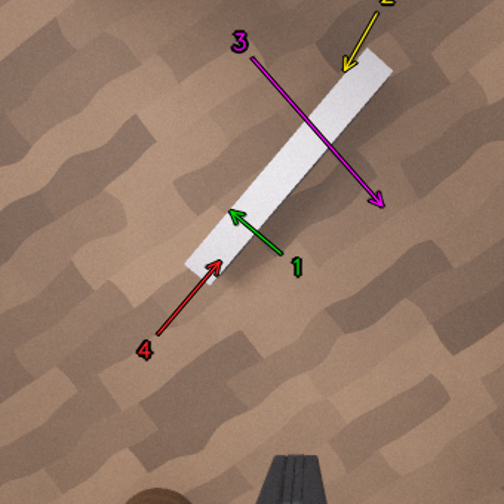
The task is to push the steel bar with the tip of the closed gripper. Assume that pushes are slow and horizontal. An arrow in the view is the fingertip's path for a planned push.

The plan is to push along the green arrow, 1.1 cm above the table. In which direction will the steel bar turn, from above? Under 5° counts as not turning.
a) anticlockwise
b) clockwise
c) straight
b
